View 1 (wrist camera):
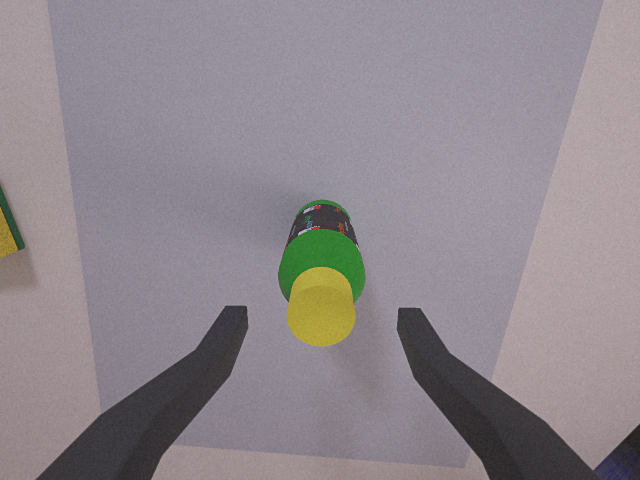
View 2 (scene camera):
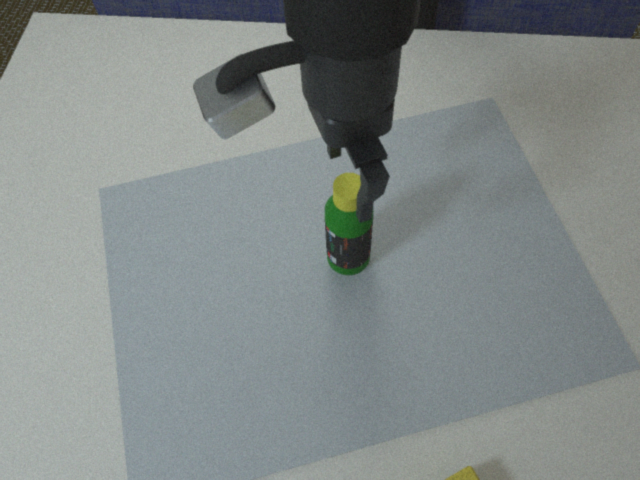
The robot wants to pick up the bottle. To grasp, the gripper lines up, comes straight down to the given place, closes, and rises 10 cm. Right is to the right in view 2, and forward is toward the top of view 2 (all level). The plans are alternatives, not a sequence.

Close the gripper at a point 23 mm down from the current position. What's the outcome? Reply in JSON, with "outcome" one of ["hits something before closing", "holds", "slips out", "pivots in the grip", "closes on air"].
{"outcome": "holds"}

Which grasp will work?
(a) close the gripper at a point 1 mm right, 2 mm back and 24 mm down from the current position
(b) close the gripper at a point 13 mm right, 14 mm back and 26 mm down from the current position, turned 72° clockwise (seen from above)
(a)

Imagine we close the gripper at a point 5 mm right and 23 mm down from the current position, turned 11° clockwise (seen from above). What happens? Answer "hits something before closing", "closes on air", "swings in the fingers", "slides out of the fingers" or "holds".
holds

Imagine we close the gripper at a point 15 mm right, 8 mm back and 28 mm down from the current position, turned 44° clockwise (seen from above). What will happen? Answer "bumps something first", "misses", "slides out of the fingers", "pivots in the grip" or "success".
slides out of the fingers

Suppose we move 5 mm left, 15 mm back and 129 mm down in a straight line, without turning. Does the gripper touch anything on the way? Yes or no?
Yes

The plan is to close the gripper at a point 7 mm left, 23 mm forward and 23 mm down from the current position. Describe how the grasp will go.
A finger hits the bottle on the way in.

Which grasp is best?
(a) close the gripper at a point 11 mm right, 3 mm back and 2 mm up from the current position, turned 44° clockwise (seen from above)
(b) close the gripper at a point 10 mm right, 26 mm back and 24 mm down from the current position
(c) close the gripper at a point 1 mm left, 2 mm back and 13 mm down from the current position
(c)

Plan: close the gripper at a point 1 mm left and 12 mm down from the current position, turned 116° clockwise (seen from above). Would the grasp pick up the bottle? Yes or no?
Yes

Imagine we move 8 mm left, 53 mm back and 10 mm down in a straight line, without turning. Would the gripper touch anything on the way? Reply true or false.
true

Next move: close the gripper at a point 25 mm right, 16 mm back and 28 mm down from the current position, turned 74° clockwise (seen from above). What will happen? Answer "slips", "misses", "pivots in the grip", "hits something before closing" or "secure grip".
misses

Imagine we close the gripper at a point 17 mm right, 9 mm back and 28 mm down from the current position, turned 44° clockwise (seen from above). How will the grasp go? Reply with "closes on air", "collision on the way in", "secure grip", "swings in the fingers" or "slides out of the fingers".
slides out of the fingers

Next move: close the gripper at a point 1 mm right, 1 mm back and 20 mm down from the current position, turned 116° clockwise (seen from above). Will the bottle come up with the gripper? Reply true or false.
true

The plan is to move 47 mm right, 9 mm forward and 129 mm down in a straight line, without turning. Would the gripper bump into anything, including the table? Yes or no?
Yes
